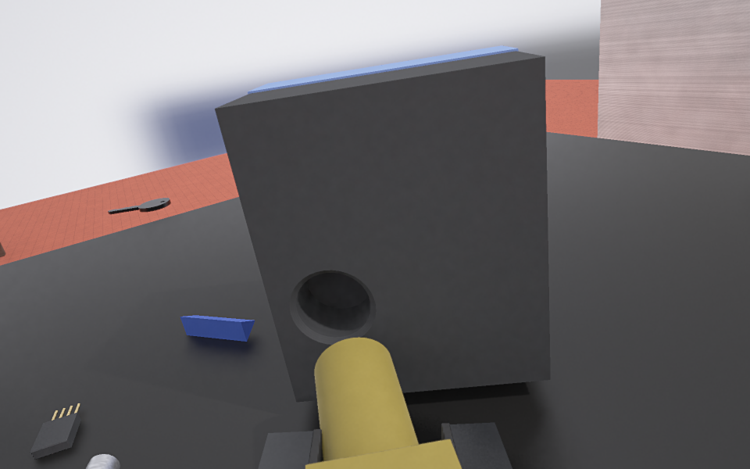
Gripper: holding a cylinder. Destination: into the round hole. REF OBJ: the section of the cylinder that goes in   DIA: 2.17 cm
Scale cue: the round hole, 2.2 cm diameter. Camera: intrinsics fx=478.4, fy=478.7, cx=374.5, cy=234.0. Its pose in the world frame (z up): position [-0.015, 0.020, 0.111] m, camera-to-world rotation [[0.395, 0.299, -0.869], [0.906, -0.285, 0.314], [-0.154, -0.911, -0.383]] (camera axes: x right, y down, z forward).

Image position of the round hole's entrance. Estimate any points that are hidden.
(332, 308)
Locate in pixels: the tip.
(352, 363)
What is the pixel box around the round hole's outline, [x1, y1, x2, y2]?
[295, 275, 370, 340]
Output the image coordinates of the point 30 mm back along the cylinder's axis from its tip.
(371, 454)
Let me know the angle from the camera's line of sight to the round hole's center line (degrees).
33.0°
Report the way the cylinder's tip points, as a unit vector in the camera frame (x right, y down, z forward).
[-0.19, -0.45, 0.87]
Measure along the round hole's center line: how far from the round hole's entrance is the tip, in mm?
9.2 mm
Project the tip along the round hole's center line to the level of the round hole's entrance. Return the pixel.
(355, 343)
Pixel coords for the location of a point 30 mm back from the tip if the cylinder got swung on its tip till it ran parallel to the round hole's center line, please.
(340, 449)
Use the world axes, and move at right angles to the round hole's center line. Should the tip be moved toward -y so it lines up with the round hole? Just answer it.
Yes
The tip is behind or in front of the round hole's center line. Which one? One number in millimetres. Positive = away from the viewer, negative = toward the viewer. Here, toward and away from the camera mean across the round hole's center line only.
10.6
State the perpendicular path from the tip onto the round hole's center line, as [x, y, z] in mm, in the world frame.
[-2.0, -4.0, 12.9]
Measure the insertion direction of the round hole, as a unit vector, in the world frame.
[-0.90, 0.45, 0.00]
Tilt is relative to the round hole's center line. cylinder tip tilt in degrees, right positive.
-14.0
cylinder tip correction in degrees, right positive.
14.0
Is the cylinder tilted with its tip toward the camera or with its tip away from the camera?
It's tilted 1.7° with its tip toward the camera.
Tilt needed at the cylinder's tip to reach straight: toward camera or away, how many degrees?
Away, 1.7°
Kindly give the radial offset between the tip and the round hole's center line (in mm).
13.6 mm
